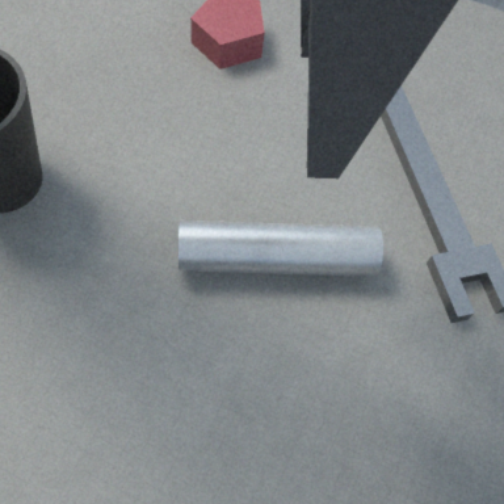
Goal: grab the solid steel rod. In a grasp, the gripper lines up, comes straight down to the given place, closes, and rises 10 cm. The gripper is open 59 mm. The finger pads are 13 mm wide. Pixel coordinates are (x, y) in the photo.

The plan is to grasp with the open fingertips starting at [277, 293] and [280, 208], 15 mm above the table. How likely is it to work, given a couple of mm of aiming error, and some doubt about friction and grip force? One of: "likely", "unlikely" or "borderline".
borderline
